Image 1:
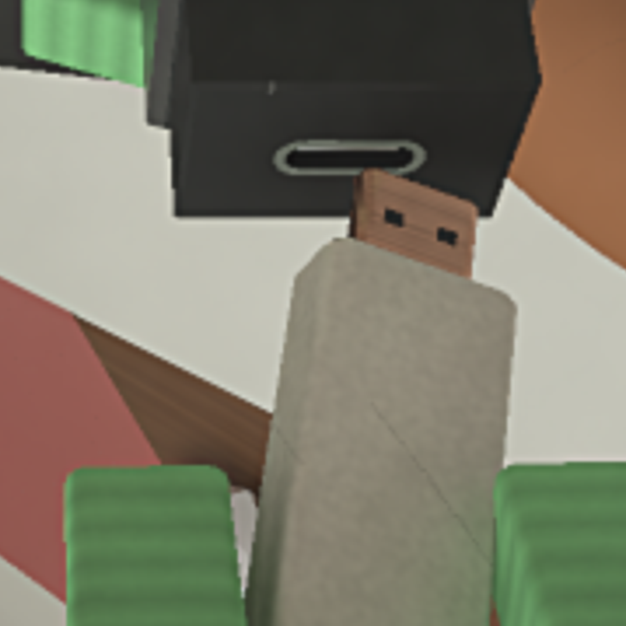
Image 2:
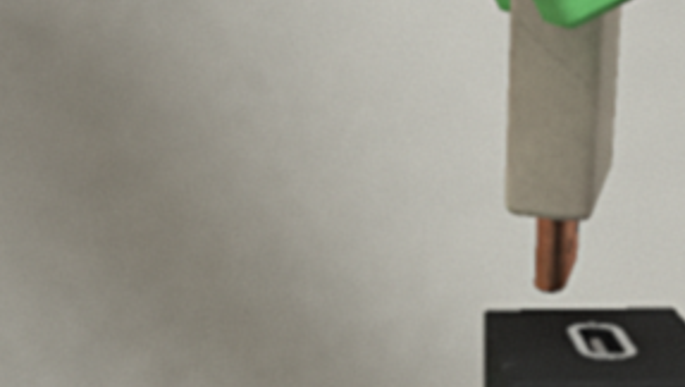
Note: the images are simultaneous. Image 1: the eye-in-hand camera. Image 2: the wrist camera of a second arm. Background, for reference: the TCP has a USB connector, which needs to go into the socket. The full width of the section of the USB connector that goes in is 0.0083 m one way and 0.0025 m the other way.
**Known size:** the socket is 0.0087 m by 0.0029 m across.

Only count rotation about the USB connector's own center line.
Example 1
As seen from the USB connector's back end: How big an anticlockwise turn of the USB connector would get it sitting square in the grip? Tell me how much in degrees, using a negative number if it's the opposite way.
+18
